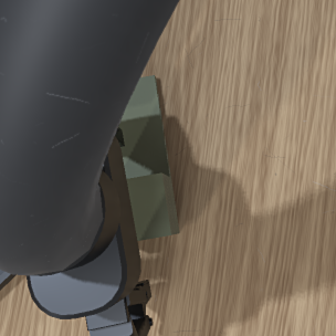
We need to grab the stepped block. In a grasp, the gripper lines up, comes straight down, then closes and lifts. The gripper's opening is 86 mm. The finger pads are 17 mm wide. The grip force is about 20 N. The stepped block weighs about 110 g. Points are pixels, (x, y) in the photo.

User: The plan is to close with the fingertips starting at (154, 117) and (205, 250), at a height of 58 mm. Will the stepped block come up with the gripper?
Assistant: No
